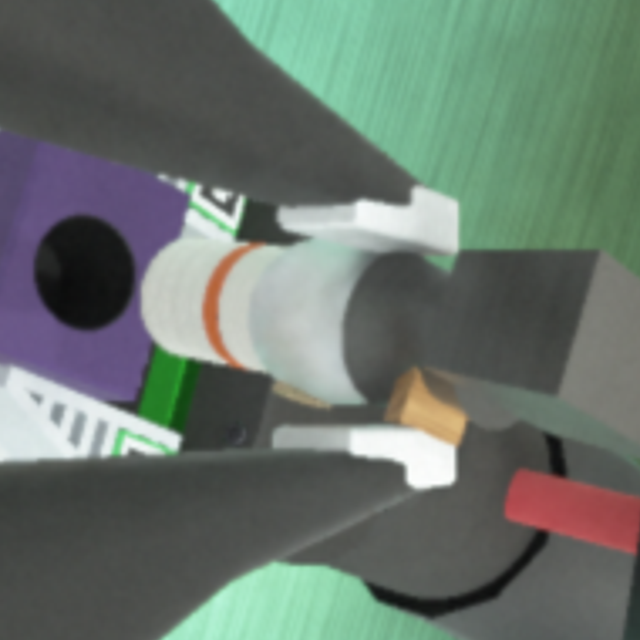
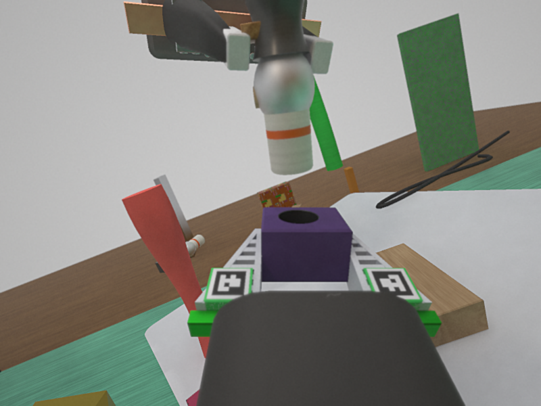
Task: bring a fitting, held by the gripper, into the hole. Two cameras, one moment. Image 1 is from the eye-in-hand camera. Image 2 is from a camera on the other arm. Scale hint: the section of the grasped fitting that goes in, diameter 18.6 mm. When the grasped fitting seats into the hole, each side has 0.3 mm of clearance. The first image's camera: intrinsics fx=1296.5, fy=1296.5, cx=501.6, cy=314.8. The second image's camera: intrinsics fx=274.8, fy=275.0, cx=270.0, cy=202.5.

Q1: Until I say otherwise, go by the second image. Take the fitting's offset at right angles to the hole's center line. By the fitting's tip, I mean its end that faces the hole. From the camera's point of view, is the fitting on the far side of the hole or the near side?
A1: The near side
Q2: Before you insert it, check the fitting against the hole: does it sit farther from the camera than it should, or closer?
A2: Closer
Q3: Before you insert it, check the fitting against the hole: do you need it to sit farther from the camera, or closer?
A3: Farther
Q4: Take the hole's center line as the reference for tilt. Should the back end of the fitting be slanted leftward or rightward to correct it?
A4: It should be slanted rightward.
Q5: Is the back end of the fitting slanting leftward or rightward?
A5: It slants leftward.
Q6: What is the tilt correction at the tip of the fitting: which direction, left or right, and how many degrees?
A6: Left, 7°
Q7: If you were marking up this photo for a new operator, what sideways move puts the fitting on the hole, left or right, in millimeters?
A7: Right, 3 mm
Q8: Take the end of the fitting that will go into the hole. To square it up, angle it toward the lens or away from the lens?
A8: Toward the lens
